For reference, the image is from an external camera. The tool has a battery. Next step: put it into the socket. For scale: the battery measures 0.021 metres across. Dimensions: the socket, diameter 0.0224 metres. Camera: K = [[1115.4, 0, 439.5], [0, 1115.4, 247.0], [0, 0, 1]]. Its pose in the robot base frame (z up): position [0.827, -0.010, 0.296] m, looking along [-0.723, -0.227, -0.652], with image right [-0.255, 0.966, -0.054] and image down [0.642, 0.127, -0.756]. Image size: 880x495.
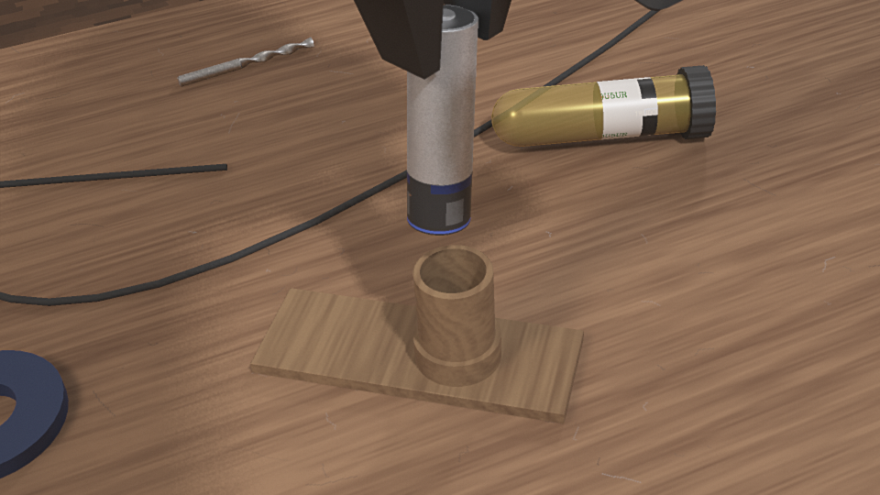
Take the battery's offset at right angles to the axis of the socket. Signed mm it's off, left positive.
4 mm
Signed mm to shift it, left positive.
-4 mm
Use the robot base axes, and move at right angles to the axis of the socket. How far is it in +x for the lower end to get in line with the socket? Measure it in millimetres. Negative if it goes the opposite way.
5
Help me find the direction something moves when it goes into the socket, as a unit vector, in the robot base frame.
[0.00, 0.00, -1.00]
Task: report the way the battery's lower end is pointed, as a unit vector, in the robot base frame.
[0.14, -0.03, -0.99]
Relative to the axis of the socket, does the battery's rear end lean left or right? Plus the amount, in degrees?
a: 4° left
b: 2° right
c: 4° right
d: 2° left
c
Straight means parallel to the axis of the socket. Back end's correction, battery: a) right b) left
b
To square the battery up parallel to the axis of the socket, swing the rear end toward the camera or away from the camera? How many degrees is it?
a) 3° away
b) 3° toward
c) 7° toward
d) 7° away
c
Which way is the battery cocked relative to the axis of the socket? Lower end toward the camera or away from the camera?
Toward
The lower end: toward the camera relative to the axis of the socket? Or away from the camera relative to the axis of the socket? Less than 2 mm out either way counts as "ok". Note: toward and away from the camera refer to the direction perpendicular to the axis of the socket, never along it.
Away
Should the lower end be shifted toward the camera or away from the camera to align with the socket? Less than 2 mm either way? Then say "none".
Toward
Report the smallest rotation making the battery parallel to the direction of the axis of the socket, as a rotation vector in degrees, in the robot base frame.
[2, 8, 0]
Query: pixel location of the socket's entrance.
(453, 270)
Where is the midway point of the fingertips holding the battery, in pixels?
(443, 47)
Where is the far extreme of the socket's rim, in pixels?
(451, 248)
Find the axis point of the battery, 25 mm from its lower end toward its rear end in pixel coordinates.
(439, 151)
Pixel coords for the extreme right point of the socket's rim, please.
(486, 268)
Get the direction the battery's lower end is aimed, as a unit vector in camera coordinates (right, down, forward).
[-0.02, 0.84, 0.55]
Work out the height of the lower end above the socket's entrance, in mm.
18
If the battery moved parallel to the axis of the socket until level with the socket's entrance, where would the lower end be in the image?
(441, 259)
